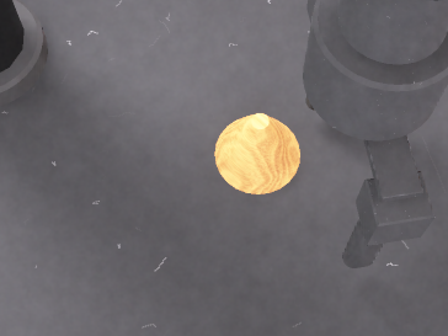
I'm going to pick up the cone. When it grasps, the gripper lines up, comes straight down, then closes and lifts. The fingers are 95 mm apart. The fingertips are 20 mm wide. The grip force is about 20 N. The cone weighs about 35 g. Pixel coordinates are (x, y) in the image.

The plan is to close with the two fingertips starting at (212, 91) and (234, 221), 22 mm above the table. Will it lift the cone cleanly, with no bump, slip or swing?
No.
